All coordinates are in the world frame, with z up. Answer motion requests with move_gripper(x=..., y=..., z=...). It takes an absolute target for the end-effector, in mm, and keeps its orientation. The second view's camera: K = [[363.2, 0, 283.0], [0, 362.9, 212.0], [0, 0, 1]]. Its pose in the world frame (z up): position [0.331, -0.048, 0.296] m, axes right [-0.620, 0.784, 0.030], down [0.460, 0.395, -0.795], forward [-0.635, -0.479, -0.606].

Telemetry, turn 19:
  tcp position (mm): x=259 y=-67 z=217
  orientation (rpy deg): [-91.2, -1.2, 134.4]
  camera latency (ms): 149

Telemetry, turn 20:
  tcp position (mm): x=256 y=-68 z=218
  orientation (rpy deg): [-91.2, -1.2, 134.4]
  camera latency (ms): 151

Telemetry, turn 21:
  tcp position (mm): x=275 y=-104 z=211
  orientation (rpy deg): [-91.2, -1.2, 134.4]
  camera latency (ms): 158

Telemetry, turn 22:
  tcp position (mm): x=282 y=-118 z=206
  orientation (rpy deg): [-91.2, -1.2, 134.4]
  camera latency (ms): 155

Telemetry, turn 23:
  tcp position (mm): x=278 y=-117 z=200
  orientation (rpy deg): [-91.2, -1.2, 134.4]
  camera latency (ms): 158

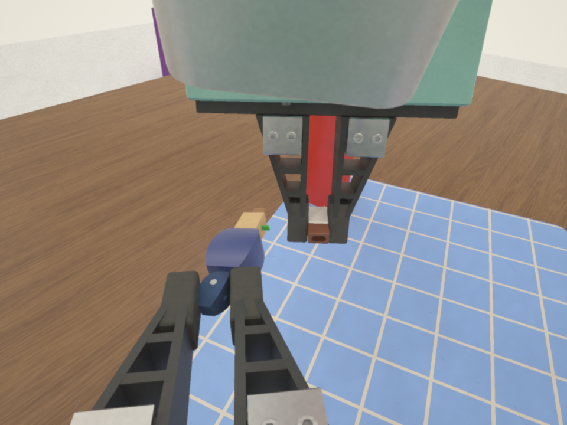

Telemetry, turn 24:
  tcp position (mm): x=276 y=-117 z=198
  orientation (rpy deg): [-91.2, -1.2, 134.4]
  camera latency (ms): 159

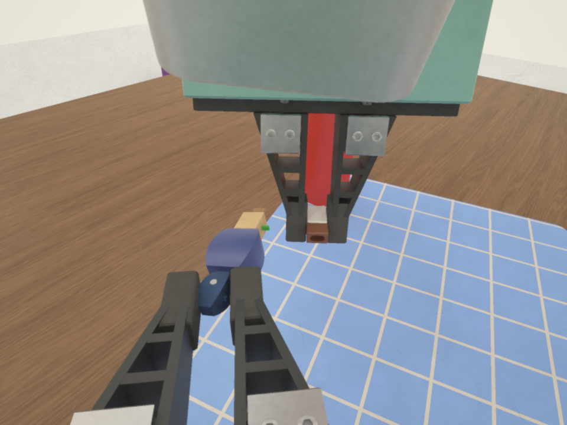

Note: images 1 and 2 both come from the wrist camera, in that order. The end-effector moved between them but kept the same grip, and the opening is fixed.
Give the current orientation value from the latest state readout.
[-91.2, -1.2, 134.4]

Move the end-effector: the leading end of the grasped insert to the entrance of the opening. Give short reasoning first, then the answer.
Now at x=276 y=-117 z=198
Move by x=-17 y=21 z=-16
x: 276 - 17 = 259
y: -117 + 21 = -96
z: 198 - 16 = 182
=> move_gripper(x=259, y=-96, z=182)

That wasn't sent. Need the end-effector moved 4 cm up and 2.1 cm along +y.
move_gripper(x=276, y=-96, z=238)
